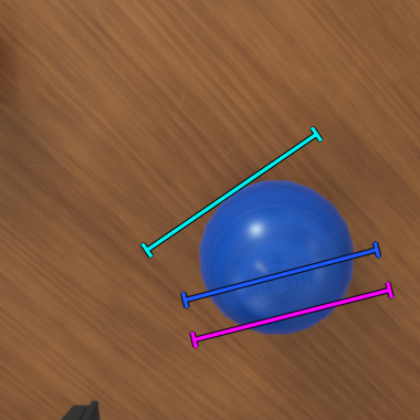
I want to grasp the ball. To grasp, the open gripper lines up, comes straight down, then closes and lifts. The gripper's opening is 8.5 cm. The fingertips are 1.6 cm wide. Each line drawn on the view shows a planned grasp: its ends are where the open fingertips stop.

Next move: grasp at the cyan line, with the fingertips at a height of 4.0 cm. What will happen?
It slips out as the fingers close.
